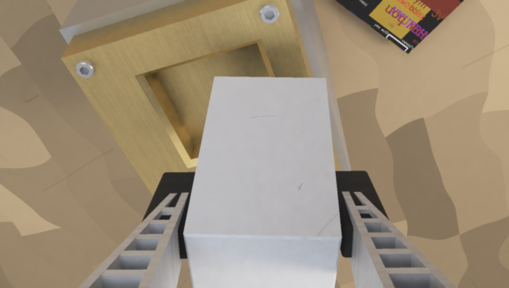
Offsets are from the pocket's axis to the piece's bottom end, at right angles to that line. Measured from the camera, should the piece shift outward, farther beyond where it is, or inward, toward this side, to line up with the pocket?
Outward

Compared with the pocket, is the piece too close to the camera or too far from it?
Too close

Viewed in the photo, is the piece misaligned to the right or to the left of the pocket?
Right

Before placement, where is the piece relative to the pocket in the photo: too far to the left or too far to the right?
It's too far to the right.

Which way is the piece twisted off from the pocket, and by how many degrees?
Clockwise, 17°

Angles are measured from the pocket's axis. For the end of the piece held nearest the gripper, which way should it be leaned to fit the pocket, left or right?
right
